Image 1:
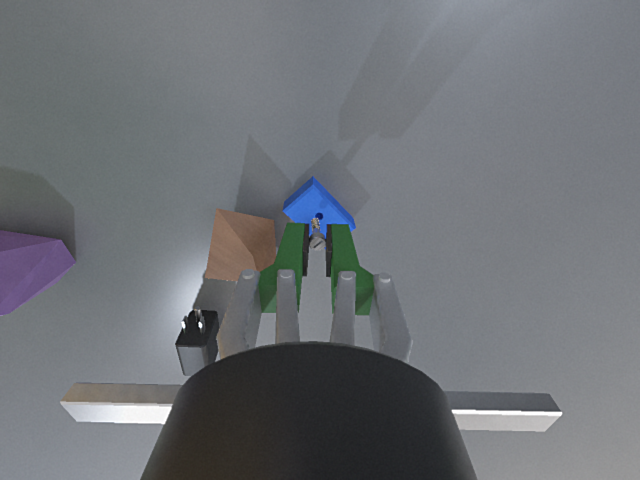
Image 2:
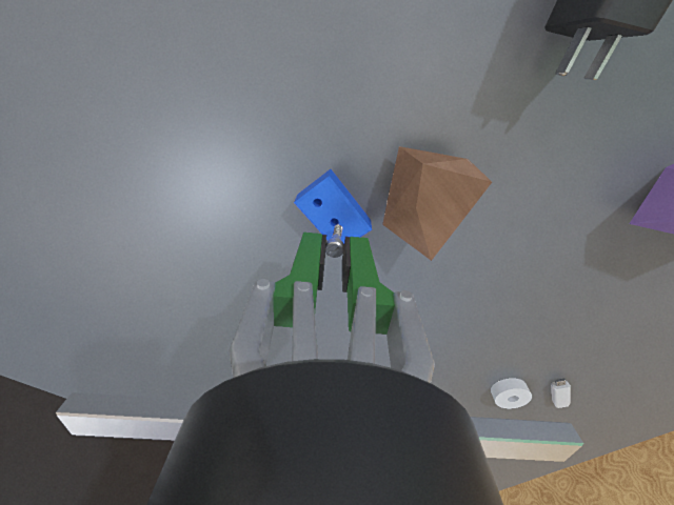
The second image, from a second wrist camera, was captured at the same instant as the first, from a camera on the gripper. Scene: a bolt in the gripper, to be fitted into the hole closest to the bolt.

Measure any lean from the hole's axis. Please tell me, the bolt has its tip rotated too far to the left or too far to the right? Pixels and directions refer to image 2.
Too far to the right.
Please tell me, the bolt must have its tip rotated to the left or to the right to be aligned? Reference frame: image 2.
To the left.
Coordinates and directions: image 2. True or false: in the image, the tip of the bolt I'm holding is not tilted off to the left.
True
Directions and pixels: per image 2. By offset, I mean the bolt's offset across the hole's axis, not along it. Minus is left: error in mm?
3 mm
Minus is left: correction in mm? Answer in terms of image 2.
-3 mm
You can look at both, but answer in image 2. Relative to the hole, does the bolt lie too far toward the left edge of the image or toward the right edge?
It lies too far toward the right edge.
